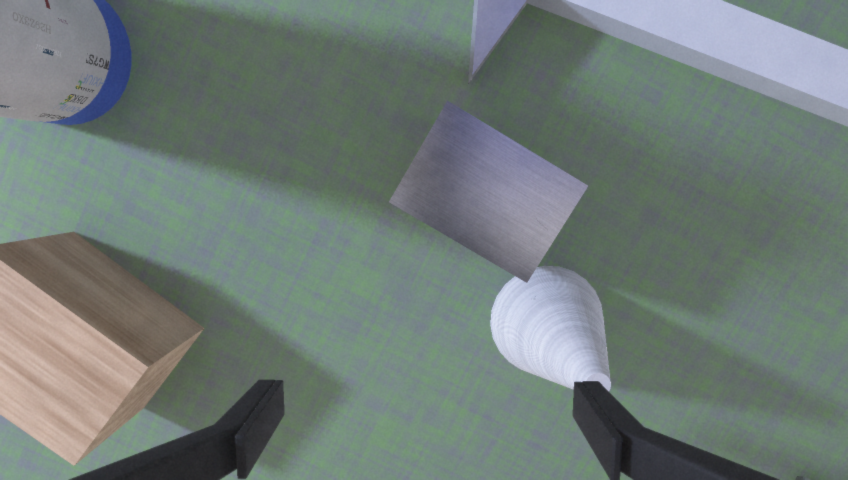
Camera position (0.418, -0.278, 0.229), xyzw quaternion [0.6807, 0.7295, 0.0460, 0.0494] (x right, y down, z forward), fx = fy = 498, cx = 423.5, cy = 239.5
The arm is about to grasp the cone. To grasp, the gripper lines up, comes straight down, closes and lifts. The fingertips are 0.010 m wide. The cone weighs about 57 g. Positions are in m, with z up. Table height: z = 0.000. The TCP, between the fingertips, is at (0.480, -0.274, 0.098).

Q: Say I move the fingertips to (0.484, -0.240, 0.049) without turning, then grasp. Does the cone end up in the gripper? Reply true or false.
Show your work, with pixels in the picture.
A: Open fingertips: (411, 356) and (624, 357)
Their height above the table: 0.049 m
Way in: clear.
The fingers overlap it by 0.023 m from their tips.
Width at the pads: 0.022 m
Once gripped, the pads press on it about 15° from head-on.
Weight: about 57 g
Center of mass: (558, 335), 0.001 m horizontally from the middle of where it's gripped
The pads can hold that.
Answer: true
